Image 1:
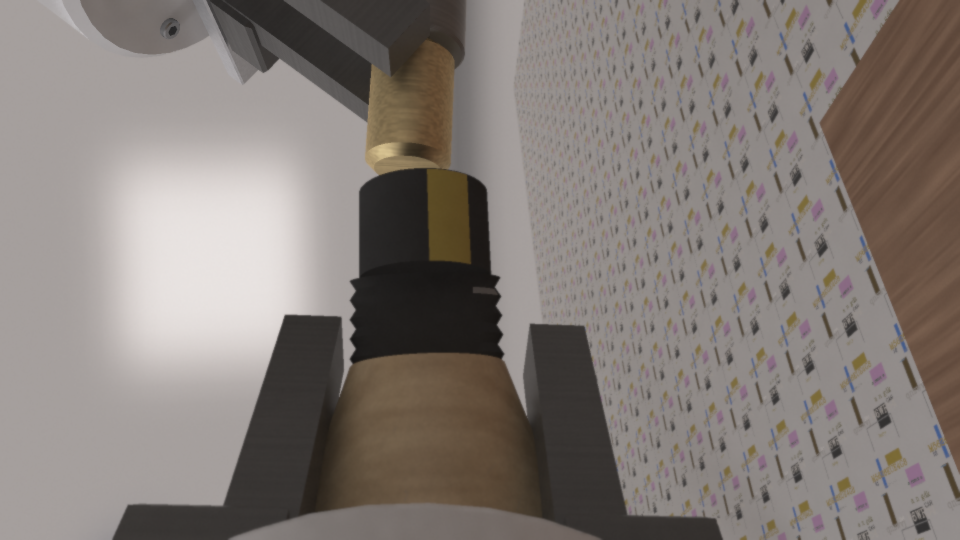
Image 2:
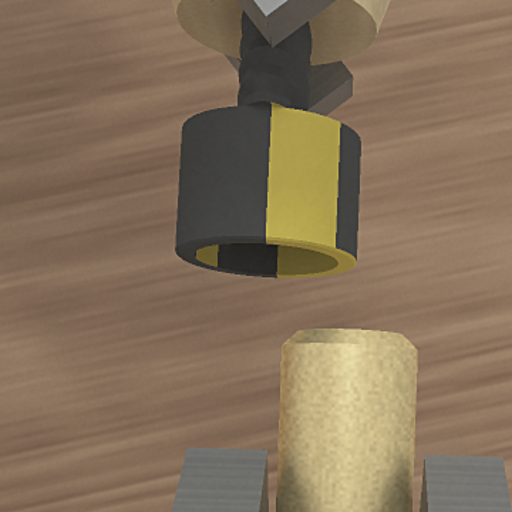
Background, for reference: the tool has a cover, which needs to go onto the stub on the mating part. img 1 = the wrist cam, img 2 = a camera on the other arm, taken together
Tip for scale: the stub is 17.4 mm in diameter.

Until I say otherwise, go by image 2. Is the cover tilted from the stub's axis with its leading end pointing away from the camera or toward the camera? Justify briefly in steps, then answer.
Leading end at (266, 260)
20 mm back along its center line: (273, 112)
If it were straight, that would be at (272, 109)
The difference has a component of 3.0 px away from the camera
At about 2.18 px/mm, that's 3.0 / 2.18 = 1.4 mm
Its back end leans asin(1.4 / 20) = 4° that way, so its leading end points toward the camera
Answer: toward
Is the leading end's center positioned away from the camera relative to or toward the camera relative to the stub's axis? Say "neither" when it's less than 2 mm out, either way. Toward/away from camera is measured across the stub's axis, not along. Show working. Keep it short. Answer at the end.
Image 2: leading end at (266, 260), stub at (350, 333)
Image 1: leading end at (423, 193), stub at (407, 170)
Let g be the gap along the axis, d the offset away from image 2's camera, and s the offset to the right in image 2
s ≈ -11.2 mm
In image 2 it looks 9.2 mm out along the axis: 1.0 g - 0.08 d = 9.2
In image 1 it looks 3.2 mm across the axis (right is positive): 1.0 d + 0.09 s = 3.2
Solving: g = 9.5 mm, d = 4.2 mm
Answer: away
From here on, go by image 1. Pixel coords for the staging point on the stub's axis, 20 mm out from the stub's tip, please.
(402, 264)
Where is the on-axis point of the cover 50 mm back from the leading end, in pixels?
(430, 474)
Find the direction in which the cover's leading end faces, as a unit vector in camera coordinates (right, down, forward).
[-0.04, -0.96, 0.27]
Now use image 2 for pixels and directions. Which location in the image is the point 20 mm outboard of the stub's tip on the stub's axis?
(356, 178)
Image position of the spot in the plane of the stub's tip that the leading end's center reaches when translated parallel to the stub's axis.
(264, 332)
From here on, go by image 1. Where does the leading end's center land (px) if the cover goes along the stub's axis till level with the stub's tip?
(425, 146)
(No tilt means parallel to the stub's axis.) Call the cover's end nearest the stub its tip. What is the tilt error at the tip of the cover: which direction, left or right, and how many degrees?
Left, 4°
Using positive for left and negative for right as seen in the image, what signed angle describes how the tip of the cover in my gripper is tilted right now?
4°
